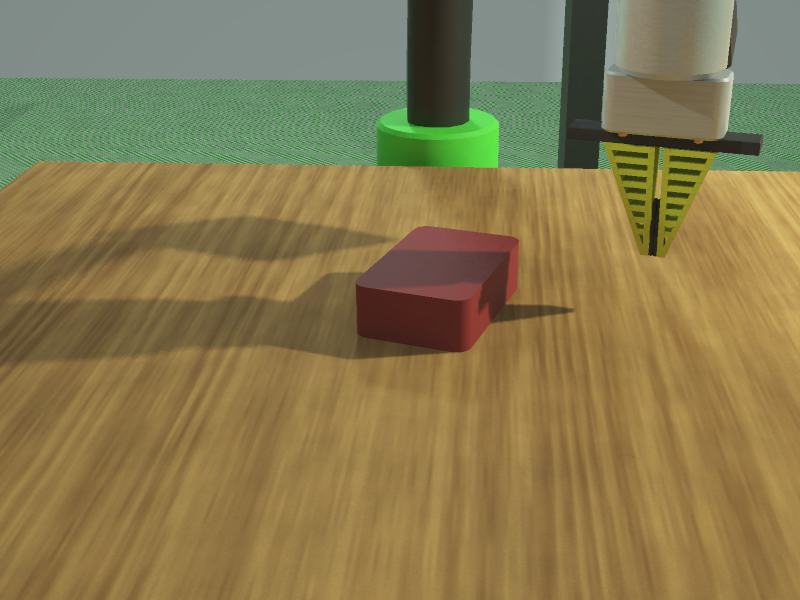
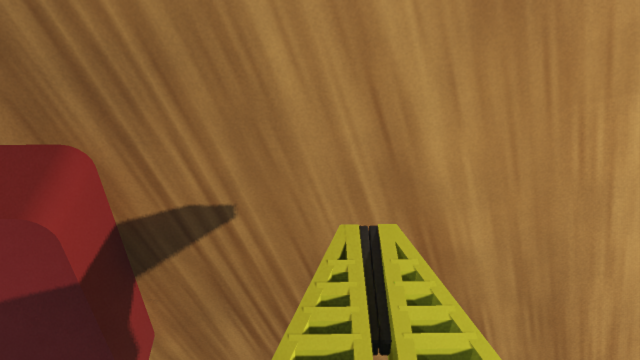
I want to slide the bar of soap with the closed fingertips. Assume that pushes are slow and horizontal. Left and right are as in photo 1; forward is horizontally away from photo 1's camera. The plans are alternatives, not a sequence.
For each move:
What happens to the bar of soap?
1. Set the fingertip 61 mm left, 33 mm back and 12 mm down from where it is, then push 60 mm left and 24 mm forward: It slides, and turns clockwise by about 40° (seen from above).
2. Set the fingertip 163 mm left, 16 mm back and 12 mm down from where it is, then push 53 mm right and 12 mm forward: It slides, and turns counterclockwise by about 10° (seen from above).
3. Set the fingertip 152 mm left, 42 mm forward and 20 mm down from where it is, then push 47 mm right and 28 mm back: It slides, and turns clockwise by about 20° (seen from above).
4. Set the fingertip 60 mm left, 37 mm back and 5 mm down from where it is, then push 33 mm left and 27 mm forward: It slides along with almost no turn.
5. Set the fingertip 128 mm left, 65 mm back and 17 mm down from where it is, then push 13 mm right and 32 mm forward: It slides along with almost no turn.
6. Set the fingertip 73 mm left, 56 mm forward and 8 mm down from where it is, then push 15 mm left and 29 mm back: It slides along with almost no turn.
